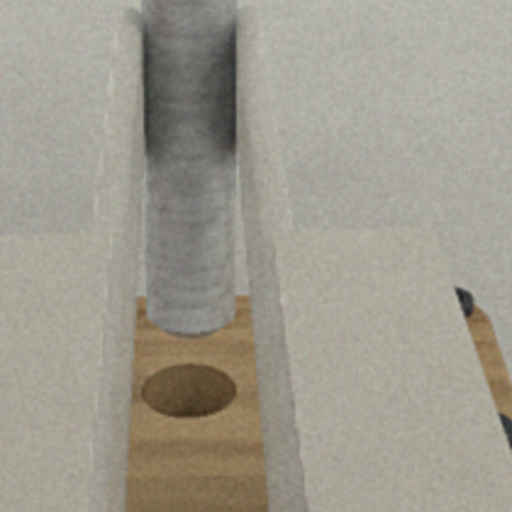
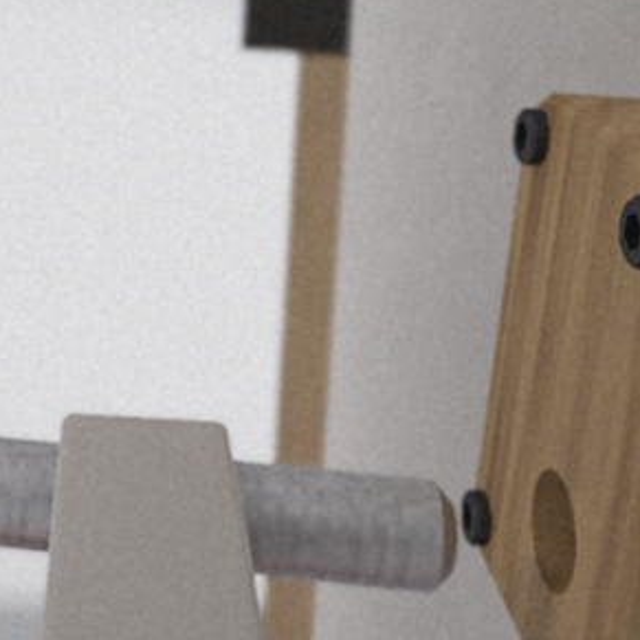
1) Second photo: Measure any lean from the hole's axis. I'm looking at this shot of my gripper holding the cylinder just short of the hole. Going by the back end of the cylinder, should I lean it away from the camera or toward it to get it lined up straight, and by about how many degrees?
Toward the camera, 3°
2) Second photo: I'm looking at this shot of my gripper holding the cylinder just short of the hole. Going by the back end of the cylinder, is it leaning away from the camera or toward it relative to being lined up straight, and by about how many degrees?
Away from the camera, 3°
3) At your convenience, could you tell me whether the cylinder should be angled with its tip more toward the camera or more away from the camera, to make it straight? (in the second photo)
Away
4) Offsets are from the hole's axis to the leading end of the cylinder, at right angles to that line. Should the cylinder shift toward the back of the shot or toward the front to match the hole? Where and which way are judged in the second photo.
Toward the back
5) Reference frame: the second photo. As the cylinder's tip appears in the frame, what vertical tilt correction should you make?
Tip tilted up
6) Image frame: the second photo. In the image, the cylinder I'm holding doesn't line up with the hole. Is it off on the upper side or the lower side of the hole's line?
lower
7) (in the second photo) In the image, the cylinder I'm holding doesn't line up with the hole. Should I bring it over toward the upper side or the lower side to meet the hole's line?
upper
